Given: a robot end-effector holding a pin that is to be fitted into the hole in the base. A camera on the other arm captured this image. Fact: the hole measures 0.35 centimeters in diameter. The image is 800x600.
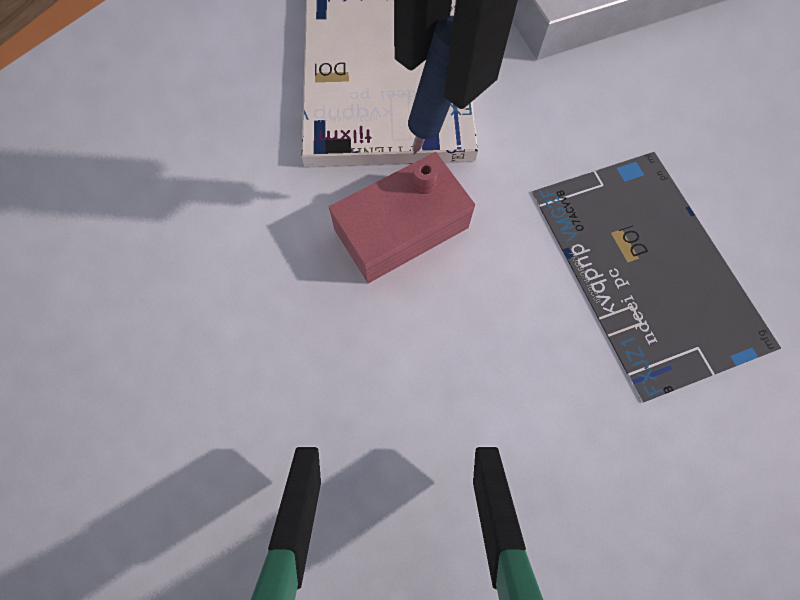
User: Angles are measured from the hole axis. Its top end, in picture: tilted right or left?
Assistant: right
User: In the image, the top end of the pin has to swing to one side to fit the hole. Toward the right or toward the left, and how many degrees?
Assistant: Toward the left, 10°
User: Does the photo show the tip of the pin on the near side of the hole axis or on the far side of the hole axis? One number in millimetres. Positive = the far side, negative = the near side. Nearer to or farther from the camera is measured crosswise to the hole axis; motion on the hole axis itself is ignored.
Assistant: 2
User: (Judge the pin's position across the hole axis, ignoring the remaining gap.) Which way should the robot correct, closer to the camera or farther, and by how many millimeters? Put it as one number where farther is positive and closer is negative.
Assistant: -2 mm
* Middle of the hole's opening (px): x=425, y=169
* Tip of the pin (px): x=414, y=154
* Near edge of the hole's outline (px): x=425, y=173
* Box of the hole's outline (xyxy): [420, 165, 430, 173]
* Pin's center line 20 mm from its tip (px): x=428, y=112
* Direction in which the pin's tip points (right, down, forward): [-0.17, 0.33, 0.93]
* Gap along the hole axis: 6 mm
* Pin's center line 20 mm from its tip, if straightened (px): x=416, y=111
